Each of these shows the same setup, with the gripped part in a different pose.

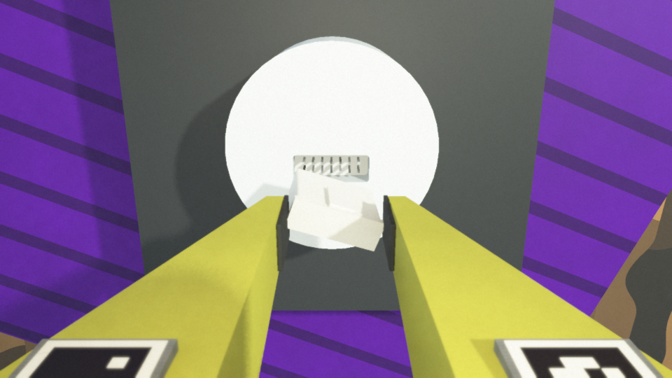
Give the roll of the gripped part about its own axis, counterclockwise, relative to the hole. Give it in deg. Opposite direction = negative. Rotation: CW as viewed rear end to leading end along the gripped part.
-19

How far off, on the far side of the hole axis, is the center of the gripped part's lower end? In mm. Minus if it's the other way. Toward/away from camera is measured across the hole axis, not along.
+3.1
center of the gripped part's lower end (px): (330, 191)
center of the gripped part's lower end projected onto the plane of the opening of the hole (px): (331, 178)
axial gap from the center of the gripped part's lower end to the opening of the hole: 13.3 mm

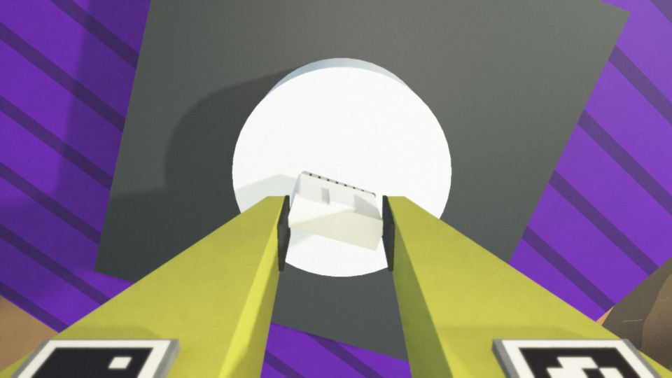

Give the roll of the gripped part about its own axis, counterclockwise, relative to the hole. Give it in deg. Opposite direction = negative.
0

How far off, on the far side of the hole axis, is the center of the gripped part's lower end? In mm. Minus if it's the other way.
-1.9
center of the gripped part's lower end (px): (333, 196)
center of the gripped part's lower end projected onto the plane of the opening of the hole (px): (333, 189)
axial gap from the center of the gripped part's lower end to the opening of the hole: 6.8 mm
